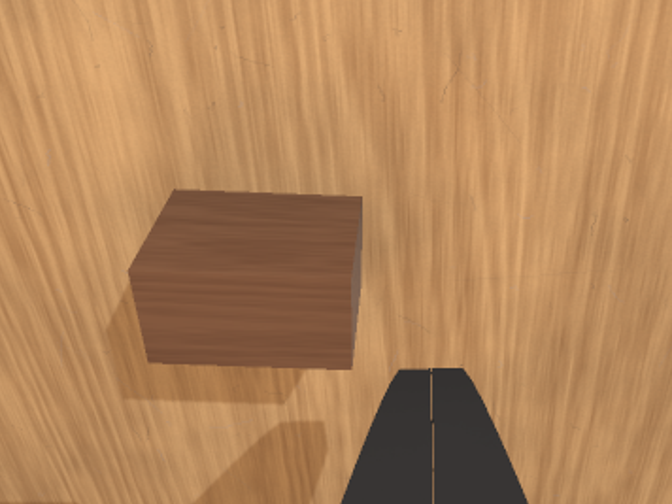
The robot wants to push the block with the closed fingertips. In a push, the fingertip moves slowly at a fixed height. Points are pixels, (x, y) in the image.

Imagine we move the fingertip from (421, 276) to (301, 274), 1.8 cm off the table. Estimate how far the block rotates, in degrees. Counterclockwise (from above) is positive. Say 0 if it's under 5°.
0
